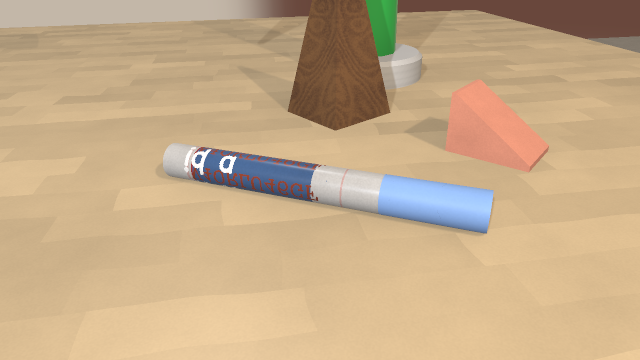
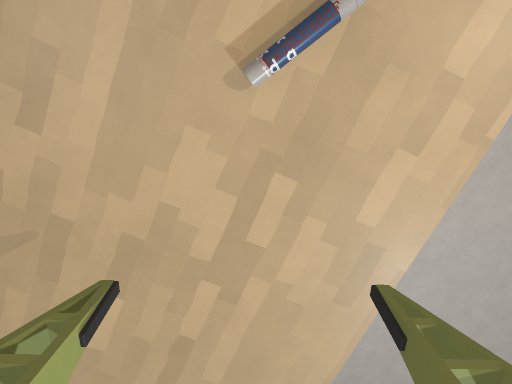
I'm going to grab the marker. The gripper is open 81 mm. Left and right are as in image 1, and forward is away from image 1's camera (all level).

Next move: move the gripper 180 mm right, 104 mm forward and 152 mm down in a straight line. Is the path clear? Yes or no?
No
